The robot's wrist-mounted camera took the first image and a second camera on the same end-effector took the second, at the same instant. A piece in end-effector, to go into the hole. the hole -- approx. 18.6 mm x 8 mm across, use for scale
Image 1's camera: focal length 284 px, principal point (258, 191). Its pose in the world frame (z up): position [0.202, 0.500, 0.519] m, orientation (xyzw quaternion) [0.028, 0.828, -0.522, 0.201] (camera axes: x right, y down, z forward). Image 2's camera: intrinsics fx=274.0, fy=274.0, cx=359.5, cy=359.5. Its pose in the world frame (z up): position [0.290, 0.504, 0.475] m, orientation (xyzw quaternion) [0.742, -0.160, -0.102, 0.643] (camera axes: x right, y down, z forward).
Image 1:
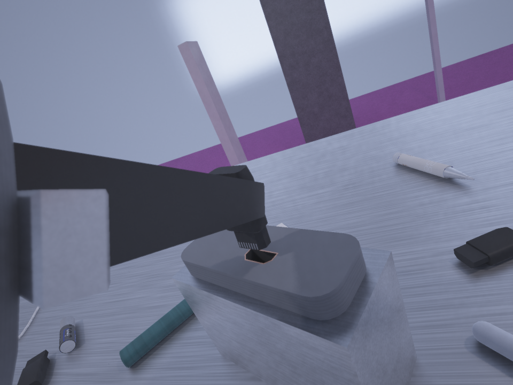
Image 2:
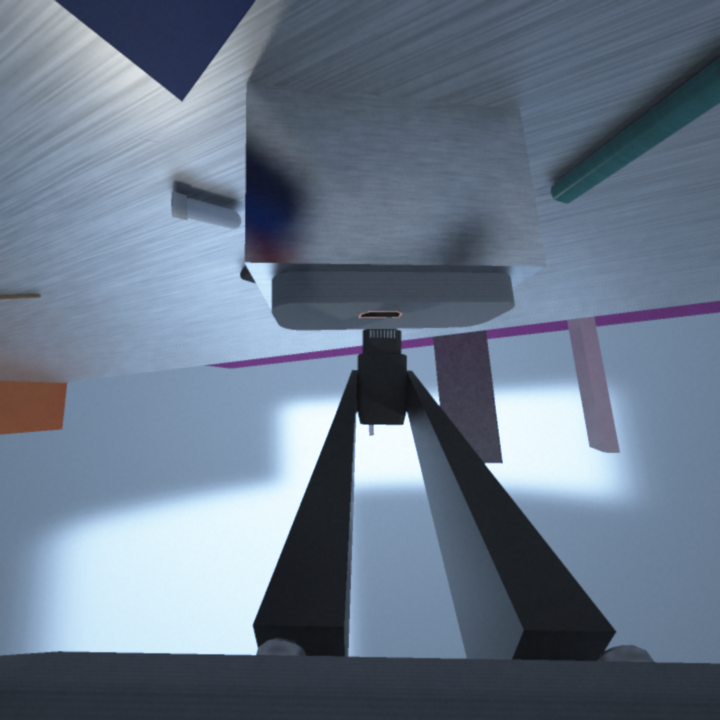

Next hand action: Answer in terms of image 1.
Tilt the piece's rear end 5° left, pivoting on its tip. Roll it 7° clockwise, as seen from its rear end. Then guide it straight in.
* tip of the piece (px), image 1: (253, 245)
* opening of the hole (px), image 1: (259, 256)
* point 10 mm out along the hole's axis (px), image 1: (251, 241)
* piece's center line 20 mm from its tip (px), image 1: (241, 211)
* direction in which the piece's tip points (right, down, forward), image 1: [0.28, 0.88, 0.37]
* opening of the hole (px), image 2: (380, 314)
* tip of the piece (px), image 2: (382, 330)
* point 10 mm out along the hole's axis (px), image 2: (382, 335)
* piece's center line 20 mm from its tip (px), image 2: (381, 373)
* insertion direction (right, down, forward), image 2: [-0.05, -0.99, 0.15]
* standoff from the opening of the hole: 7.7 mm
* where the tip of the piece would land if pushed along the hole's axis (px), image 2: (380, 314)
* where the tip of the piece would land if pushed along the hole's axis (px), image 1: (258, 256)
